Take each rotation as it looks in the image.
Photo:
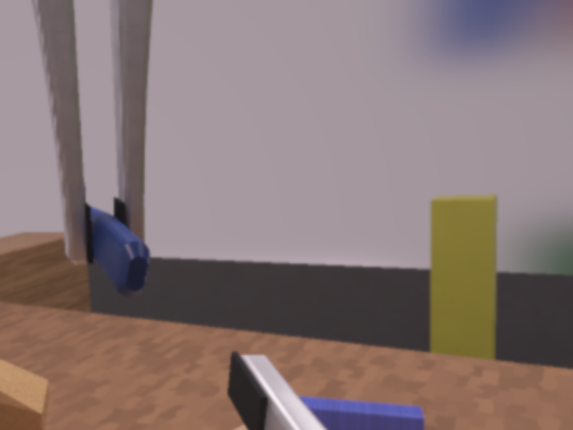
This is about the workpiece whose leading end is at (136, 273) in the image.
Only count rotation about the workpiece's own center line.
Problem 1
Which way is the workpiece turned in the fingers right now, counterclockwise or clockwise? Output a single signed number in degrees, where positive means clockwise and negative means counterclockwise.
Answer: +12
